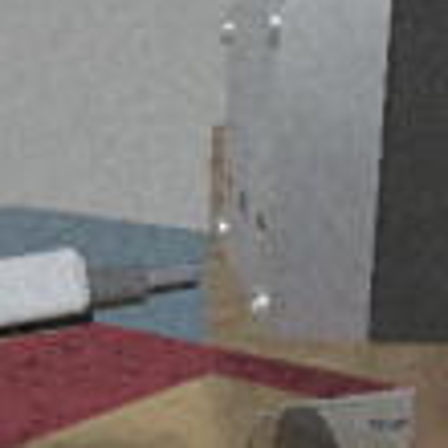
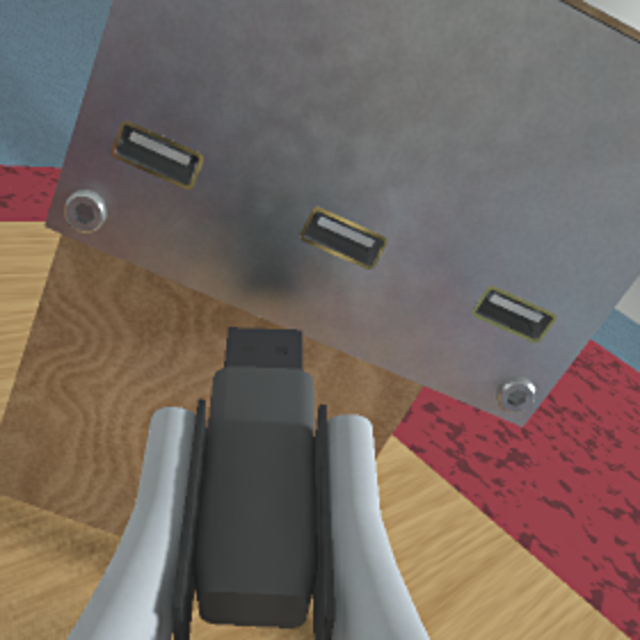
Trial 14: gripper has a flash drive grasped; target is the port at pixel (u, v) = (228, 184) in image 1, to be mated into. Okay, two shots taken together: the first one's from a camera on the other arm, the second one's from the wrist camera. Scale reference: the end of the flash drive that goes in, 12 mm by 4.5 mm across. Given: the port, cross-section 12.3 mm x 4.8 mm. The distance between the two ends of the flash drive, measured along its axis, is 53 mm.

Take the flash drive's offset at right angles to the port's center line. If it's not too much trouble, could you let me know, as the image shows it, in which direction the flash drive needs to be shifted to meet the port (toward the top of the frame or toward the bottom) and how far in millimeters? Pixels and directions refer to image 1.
Toward the top of the frame, 21.2 mm
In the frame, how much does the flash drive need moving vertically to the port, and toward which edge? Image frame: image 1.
21.2 mm, toward the top edge
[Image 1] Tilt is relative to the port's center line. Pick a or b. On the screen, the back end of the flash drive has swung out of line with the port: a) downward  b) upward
a
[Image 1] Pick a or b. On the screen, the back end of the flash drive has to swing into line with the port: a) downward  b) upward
b
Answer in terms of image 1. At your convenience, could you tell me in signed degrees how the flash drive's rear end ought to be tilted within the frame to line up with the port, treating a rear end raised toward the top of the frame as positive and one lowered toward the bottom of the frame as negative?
+9°
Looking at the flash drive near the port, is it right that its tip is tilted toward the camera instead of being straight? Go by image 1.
No
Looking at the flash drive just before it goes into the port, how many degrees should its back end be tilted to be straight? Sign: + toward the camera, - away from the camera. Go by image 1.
-2°
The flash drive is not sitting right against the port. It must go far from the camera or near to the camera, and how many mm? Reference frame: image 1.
Far from the camera, by 22.9 mm.
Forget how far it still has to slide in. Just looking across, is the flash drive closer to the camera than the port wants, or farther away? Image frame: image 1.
closer
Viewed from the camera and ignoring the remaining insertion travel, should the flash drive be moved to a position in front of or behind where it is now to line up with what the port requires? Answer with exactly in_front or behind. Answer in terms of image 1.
behind
